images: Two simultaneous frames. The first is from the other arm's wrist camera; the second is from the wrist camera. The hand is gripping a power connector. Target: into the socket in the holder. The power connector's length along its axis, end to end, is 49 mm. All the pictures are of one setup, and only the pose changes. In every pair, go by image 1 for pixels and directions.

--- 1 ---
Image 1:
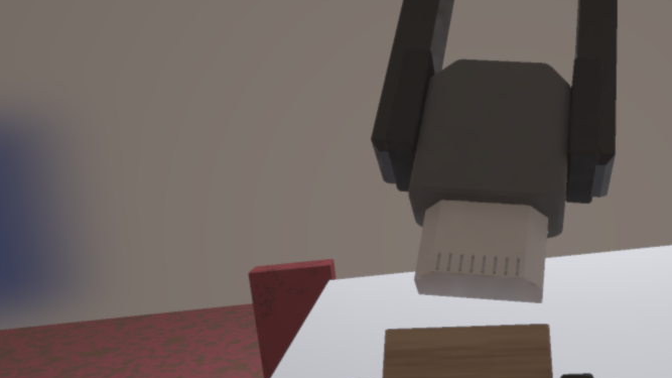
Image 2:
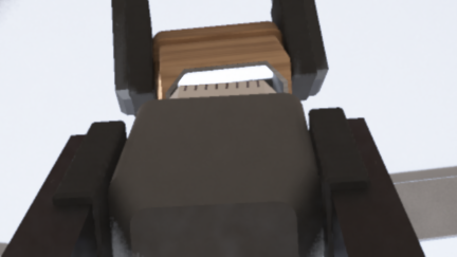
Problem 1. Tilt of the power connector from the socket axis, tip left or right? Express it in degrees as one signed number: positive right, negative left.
-7
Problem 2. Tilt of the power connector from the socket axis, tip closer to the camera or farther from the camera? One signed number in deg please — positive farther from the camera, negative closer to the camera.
+1
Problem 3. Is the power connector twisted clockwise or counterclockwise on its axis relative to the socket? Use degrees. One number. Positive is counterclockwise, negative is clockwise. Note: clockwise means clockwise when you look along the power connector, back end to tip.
0
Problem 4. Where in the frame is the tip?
(478, 288)
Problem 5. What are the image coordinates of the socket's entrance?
(469, 341)

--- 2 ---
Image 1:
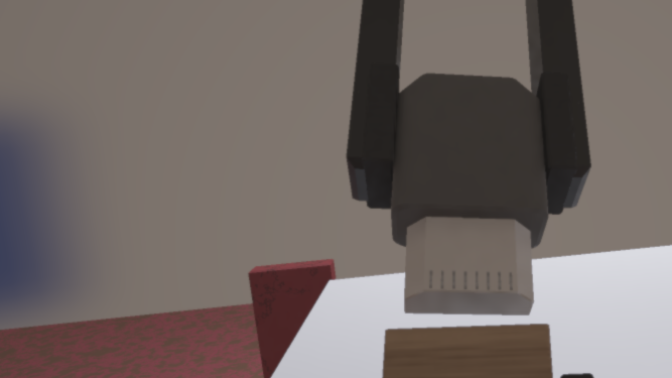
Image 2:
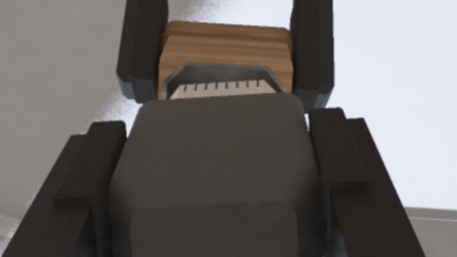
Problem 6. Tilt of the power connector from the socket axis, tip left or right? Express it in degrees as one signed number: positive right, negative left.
0
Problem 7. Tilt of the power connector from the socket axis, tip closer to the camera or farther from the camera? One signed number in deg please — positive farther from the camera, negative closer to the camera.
0
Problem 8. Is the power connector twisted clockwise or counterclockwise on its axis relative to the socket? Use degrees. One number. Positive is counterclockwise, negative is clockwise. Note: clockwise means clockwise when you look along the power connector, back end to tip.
+7
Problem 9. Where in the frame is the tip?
(469, 303)
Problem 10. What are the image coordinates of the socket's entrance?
(469, 341)

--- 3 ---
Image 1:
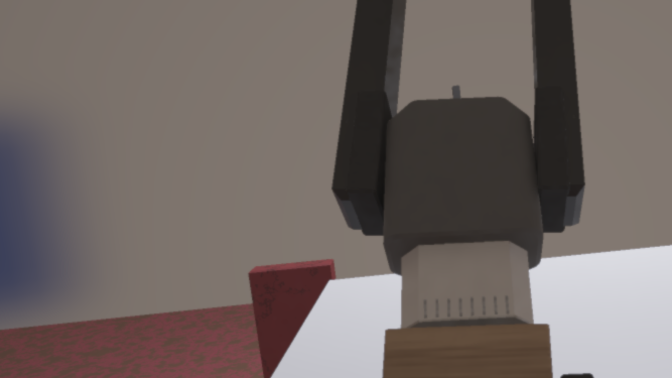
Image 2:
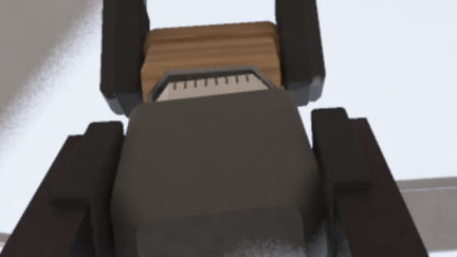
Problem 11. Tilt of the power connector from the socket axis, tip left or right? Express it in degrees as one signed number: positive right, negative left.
+2
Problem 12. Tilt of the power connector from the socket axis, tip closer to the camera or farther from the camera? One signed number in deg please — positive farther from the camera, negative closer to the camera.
-2
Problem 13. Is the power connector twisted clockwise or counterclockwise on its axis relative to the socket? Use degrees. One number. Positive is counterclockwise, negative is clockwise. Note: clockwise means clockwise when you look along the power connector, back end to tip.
+2
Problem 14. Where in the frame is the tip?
(467, 330)
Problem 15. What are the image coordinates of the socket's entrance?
(469, 341)

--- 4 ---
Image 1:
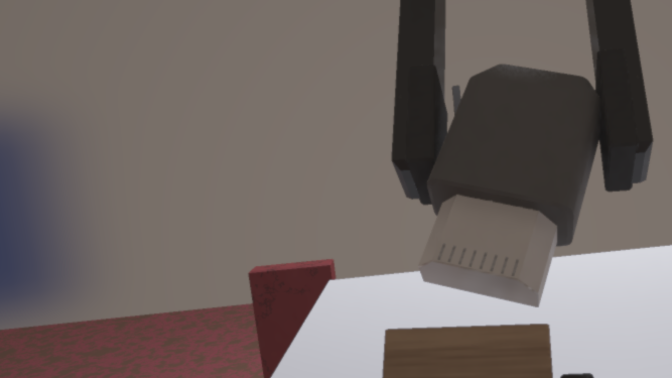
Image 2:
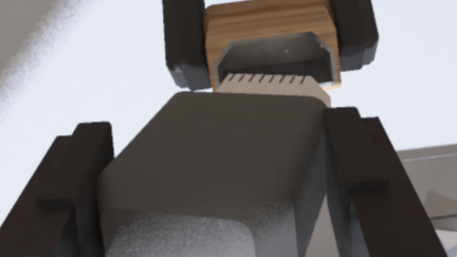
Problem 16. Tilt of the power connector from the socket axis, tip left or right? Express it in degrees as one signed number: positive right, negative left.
-17
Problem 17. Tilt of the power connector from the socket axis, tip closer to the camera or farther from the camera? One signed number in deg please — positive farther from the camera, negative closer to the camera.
+1
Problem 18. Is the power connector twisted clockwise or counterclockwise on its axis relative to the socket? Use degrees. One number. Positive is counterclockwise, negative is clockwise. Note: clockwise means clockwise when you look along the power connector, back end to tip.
-3
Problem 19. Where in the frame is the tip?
(477, 283)
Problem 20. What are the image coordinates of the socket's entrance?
(469, 341)

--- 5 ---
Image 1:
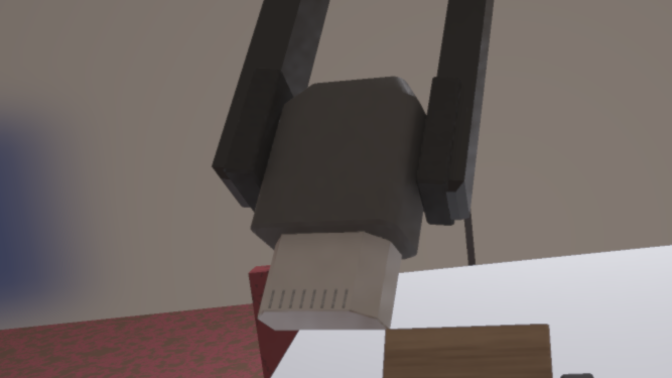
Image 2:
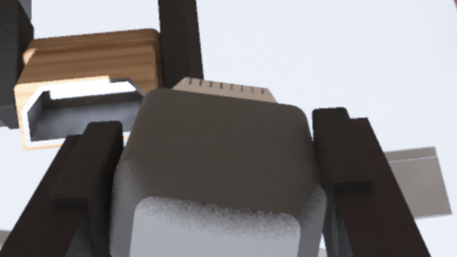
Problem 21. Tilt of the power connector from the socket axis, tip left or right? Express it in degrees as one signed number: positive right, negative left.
-6
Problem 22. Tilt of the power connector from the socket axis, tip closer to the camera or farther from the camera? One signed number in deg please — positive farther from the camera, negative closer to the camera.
+5
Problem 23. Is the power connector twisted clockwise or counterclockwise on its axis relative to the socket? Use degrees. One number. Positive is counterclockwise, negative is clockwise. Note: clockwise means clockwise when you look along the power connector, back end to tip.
-11
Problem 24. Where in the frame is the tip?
(318, 321)
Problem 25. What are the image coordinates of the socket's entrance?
(469, 341)
